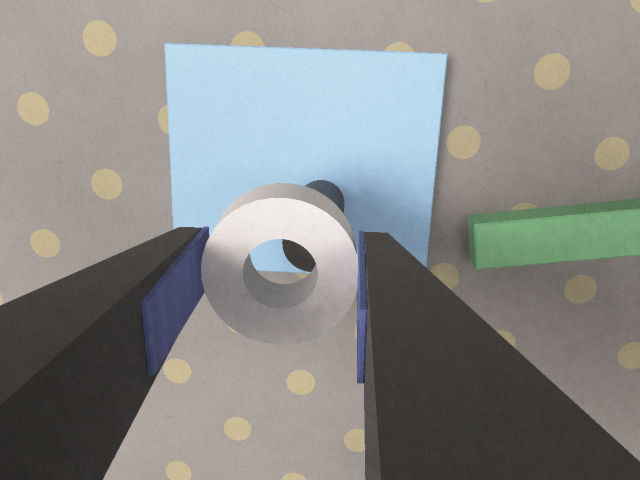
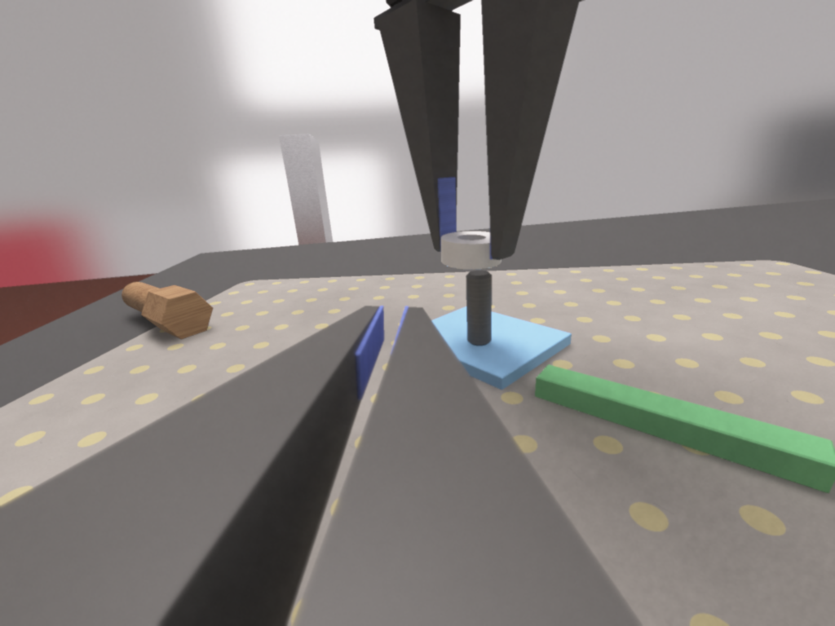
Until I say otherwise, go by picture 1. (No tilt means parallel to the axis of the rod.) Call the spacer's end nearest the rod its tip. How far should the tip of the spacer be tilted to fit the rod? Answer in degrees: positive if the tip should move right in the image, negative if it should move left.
+3°

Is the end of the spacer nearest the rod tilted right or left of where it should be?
left

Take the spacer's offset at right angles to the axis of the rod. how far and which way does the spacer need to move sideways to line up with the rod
6 mm right
